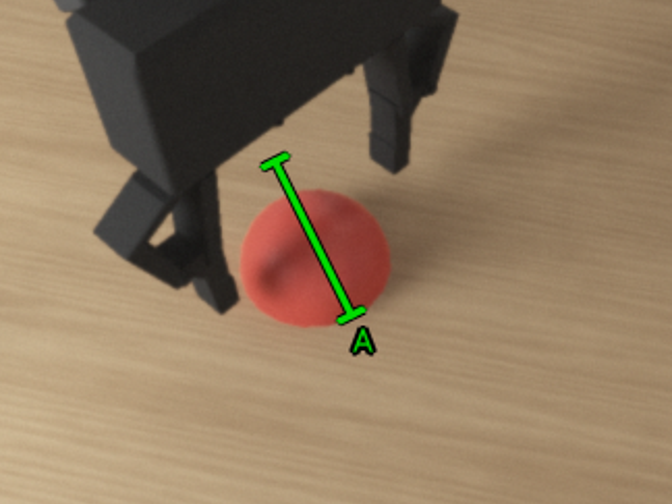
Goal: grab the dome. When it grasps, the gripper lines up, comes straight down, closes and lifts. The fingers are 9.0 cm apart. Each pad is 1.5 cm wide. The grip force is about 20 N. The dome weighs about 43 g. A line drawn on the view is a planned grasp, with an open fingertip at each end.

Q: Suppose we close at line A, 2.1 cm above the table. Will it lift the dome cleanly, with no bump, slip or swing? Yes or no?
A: No
